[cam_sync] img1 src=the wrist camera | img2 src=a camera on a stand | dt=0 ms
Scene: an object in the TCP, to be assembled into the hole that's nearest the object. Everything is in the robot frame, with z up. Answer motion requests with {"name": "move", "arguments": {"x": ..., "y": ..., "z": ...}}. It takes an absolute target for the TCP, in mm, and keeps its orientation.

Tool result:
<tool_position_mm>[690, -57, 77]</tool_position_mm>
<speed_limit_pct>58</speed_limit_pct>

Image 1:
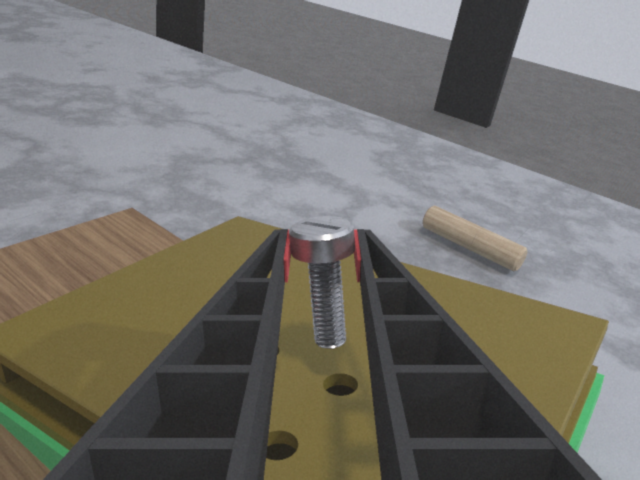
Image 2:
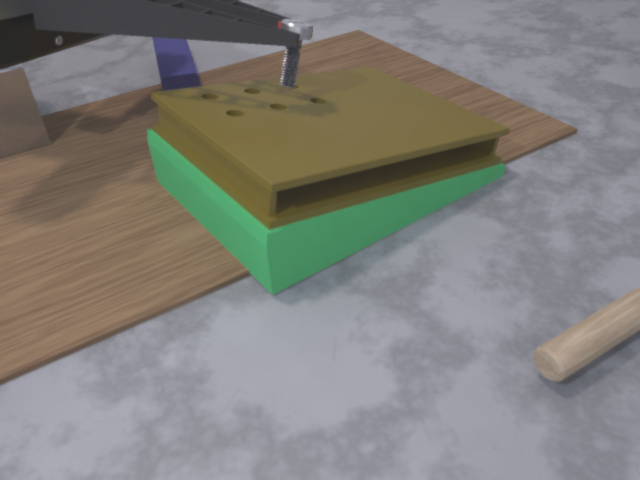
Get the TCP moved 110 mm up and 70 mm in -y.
{"name": "move", "arguments": {"x": 690, "y": -127, "z": 187}}

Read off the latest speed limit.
58%
